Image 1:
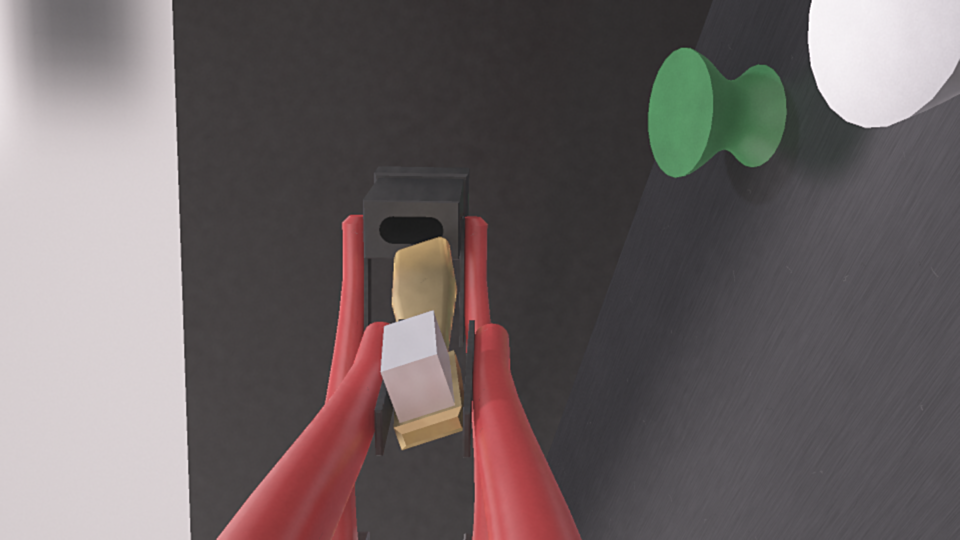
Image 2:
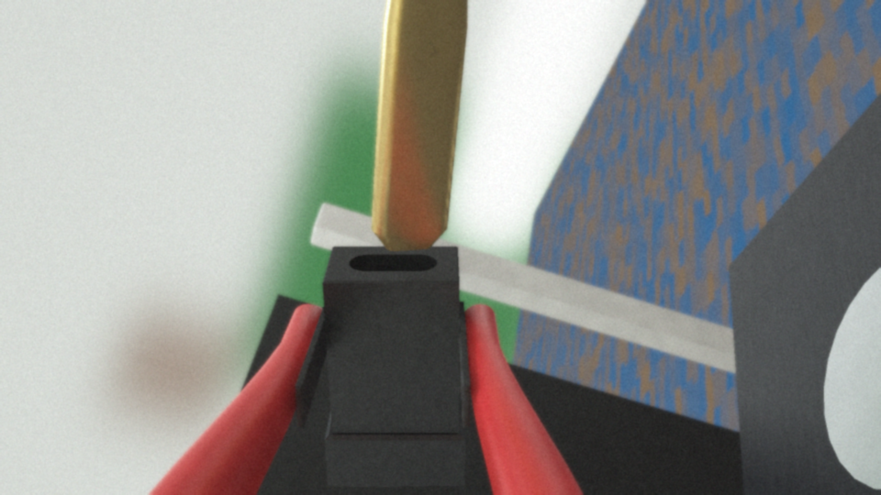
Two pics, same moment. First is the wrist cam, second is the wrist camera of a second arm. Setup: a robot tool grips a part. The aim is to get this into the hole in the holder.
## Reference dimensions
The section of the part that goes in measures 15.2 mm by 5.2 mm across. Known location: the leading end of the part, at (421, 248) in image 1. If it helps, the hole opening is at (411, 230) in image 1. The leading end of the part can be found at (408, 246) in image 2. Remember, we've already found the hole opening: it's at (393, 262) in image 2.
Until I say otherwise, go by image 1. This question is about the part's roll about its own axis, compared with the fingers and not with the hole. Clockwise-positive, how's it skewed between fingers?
-18°
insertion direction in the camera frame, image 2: [0.00, 0.91, 0.42]
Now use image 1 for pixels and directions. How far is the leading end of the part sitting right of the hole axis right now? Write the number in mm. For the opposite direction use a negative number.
3
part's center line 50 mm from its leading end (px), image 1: (424, 306)
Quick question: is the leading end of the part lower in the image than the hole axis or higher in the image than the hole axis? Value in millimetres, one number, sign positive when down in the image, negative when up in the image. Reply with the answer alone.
4
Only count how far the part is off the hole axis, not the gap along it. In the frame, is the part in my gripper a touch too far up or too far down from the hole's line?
down
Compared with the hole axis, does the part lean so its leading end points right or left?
left
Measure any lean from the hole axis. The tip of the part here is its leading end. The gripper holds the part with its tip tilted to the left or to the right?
The tip is tilted to the left.
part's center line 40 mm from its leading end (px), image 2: (424, 40)
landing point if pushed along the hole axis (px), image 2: (408, 271)
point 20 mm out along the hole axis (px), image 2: (390, 169)
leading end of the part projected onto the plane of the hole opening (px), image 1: (423, 244)
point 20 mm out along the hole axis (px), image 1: (404, 248)
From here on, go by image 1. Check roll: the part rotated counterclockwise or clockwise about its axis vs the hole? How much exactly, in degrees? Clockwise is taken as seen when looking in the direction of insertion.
counterclockwise, 18°
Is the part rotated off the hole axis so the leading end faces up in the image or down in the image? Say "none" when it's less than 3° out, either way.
none
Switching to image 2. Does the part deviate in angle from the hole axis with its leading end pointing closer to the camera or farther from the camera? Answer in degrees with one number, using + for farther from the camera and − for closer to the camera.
0
